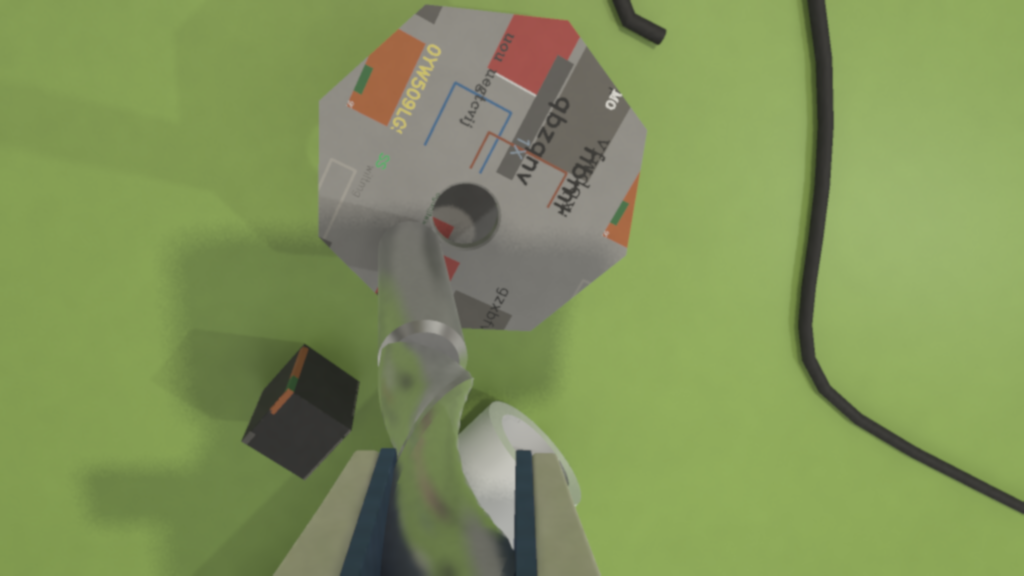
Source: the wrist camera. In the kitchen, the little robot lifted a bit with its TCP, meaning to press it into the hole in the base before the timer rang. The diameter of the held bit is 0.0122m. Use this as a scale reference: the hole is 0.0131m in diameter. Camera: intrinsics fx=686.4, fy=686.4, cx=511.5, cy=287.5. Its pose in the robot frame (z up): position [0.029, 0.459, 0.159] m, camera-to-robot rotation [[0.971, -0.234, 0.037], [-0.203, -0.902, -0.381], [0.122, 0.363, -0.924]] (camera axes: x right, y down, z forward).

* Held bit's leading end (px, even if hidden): (409, 249)
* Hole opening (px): (465, 216)
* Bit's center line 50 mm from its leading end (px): (425, 379)
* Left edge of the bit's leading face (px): (384, 251)
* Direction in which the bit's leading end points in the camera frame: [-0.18, -0.39, 0.90]
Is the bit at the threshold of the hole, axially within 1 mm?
Yes
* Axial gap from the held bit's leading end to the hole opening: 0.05 cm
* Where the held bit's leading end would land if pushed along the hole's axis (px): (409, 248)
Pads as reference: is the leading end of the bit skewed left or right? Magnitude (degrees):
Left, 10°
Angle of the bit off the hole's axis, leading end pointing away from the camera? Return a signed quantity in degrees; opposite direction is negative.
-2
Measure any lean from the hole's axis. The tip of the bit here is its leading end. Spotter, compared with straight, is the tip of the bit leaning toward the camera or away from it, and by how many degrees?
Toward the camera, 2°
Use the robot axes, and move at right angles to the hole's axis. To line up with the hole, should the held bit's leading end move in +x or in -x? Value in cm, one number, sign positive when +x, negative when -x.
+1.22
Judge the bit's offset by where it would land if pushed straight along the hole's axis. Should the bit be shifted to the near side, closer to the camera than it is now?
Yes
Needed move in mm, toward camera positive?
5.6 mm
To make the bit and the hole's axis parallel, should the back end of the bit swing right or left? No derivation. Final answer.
Left
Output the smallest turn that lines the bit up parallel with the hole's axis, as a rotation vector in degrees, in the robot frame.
[-2, -3, 0]
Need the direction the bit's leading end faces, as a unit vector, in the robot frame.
[-0.05, 0.04, -1.00]
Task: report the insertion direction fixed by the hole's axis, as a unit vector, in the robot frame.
[0.00, 0.00, -1.00]
